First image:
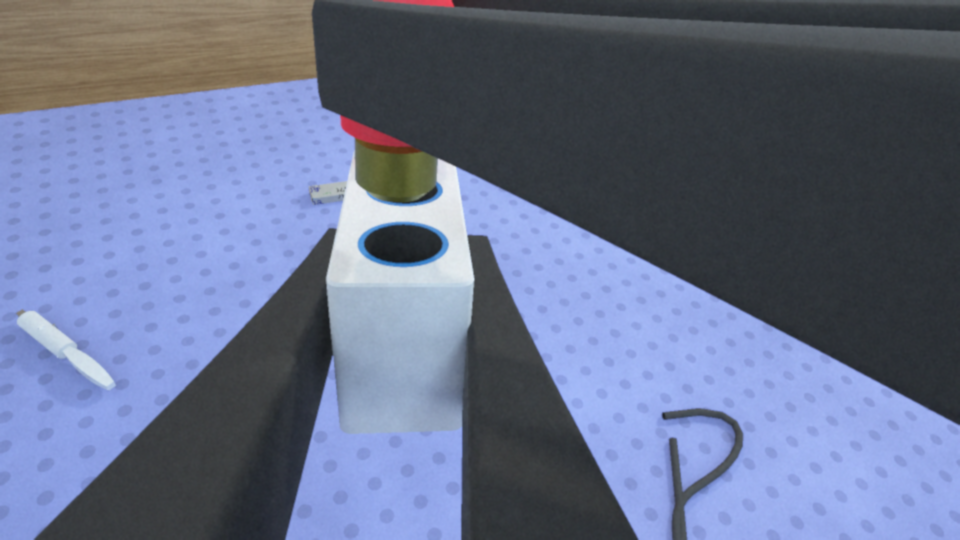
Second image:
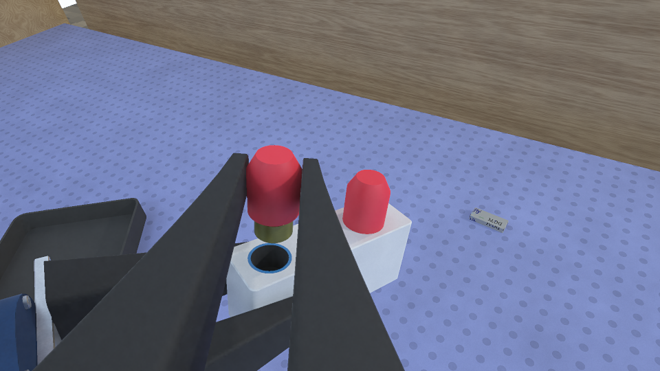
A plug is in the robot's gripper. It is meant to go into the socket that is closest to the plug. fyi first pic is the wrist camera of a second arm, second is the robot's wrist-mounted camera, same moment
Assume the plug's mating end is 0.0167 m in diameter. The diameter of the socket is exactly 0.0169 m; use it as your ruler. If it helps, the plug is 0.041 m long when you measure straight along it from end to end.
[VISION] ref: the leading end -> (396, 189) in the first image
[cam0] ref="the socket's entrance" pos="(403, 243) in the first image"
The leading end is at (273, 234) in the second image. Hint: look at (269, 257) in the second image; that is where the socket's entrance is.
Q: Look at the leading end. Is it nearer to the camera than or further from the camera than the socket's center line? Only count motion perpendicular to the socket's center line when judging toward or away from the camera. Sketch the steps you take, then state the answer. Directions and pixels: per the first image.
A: The first image: leading end at (396, 189), socket at (403, 243)
The second image: leading end at (273, 234), socket at (269, 257)
Let g be the gap along the axis, d the offset away from the first image's camera, and s the offset to the right in the first image
s ≈ -1.5 mm
In the first image it looks 11.1 mm out along the axis: 0.87 g + 0.5 d = 11.1
In the second image it looks 1.4 mm across the axis (right is positive): 0.86 d + 0.51 s = 1.4
Solving: g = 11.3 mm, d = 2.5 mm
Answer: Further
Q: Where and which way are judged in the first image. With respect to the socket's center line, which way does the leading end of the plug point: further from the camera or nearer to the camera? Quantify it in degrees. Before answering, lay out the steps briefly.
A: Leading end at (396, 189)
10 mm back along its center line: (397, 144)
If it were straight, that would be at (395, 143)
The difference has a component of 0.5 px nearer to the camera
At about 1.82 px/mm, that's 0.5 / 1.82 = 0.3 mm
Its tail end leans asin(0.3 / 10) = 2° that way, so its leading end points further from the camera
Answer: Further, 2°
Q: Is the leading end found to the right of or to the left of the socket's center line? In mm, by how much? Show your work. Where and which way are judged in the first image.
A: Leading end at (396, 189), socket at (403, 243)
Gap along the axis ≈ 11.4 mm
Pushed straight in, it lands at (396, 237)
Its miss has a component of 6.8 px to the left
Scale that way ≈ 4.65 px/mm
Offset = 6.8 / 4.65 = 1.5 mm
Answer: Left, 1.5 mm
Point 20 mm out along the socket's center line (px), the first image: (403, 155)
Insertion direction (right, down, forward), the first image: [-0.06, 0.84, 0.54]
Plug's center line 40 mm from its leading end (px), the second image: (274, 155)
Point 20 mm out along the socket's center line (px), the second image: (270, 222)
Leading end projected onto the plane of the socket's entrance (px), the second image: (273, 253)
